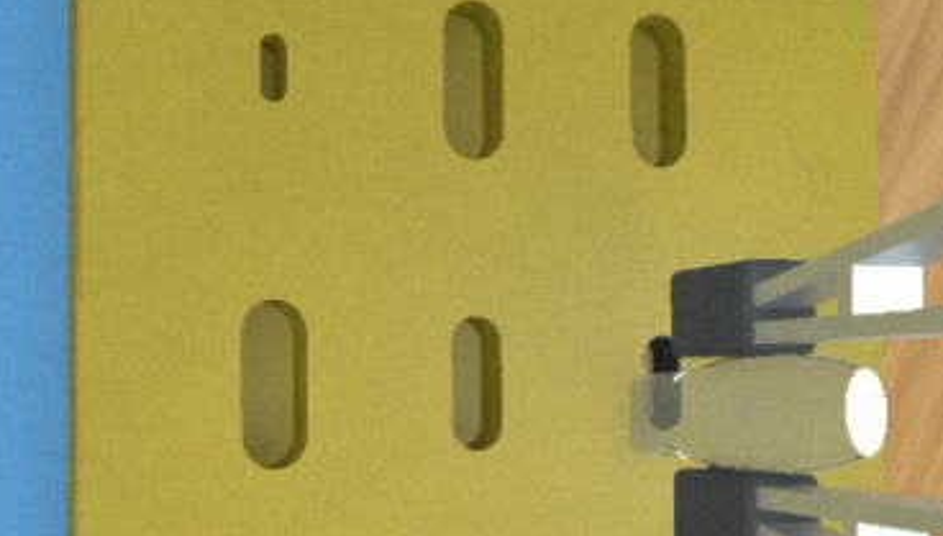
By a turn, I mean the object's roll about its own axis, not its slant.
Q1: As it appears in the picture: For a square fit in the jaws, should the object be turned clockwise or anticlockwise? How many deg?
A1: 0°

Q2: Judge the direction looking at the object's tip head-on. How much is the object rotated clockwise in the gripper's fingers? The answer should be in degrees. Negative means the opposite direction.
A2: 0
